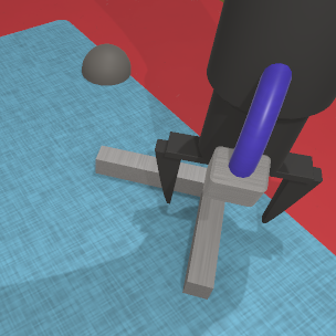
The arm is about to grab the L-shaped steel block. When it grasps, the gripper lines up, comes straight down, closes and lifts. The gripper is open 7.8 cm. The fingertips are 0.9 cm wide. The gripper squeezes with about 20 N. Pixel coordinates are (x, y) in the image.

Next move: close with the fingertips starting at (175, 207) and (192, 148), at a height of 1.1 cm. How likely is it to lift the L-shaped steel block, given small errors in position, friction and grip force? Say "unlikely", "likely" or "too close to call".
likely
